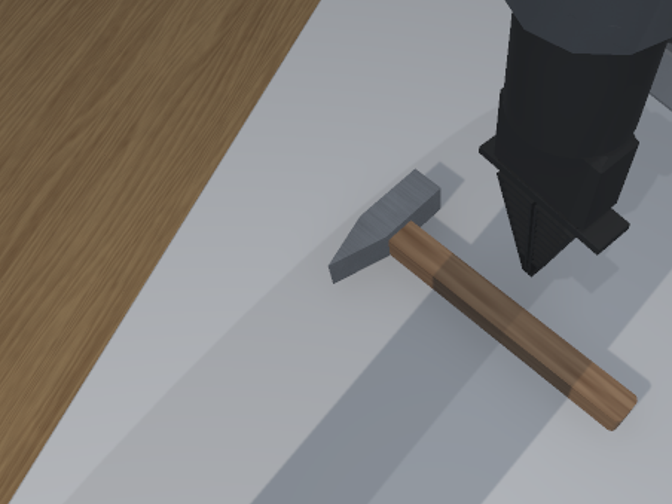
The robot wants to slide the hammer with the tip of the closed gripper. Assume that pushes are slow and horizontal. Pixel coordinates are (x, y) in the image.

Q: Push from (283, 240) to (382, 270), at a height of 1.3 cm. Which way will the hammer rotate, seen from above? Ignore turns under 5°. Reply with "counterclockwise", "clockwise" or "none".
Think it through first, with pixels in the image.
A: In the image, it goes mostly right.
The center of mass is at (403, 233).
The push's line passes below the center of mass.
Pushing right, below the center of mass, turns it counterclockwise.
Answer: counterclockwise
